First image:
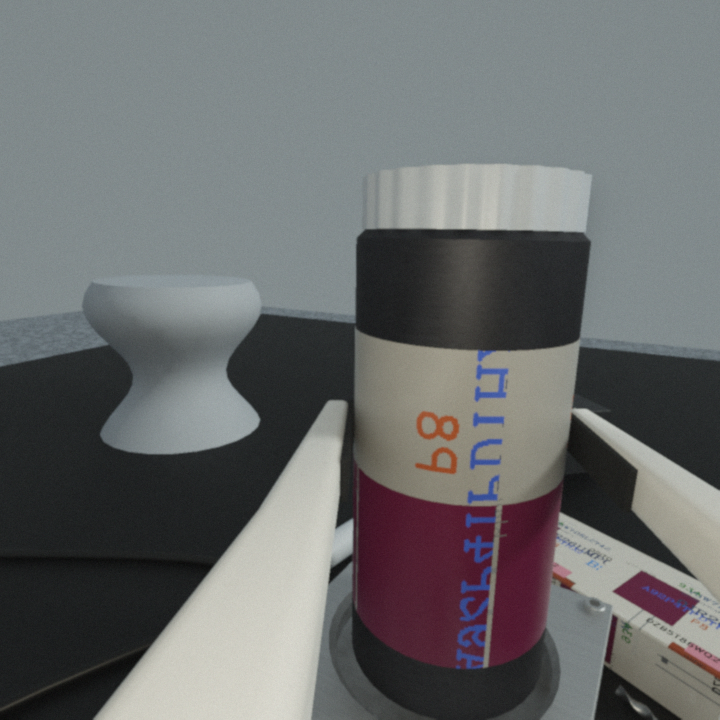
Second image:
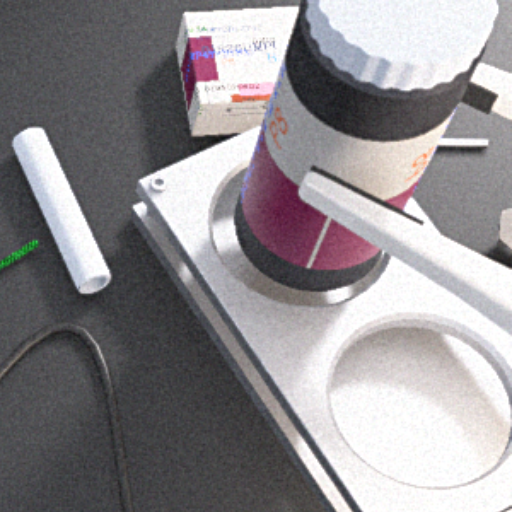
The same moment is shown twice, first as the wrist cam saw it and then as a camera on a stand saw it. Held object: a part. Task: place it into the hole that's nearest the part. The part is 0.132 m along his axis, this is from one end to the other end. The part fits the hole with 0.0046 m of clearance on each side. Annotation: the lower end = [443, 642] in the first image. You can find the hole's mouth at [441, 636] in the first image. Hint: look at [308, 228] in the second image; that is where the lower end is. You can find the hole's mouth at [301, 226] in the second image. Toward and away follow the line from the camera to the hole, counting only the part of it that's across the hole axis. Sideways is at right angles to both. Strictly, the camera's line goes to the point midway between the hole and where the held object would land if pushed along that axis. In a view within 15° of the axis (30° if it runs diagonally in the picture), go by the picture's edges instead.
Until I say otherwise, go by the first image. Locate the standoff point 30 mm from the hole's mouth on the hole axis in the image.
[447, 550]
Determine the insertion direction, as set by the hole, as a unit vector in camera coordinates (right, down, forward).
[-0.03, 0.97, 0.23]
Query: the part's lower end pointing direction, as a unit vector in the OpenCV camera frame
[-0.02, 0.97, 0.23]
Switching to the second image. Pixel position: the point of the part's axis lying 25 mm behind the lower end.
[323, 191]
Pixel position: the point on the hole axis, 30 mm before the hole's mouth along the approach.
[319, 180]
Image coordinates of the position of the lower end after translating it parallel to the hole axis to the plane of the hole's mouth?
[308, 228]
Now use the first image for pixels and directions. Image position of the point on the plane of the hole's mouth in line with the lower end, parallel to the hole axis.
[443, 643]
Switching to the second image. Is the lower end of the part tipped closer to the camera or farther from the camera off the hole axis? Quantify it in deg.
1° farther
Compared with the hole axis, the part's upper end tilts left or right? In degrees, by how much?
0°
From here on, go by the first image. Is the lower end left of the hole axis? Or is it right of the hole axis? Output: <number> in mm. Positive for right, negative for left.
0.9
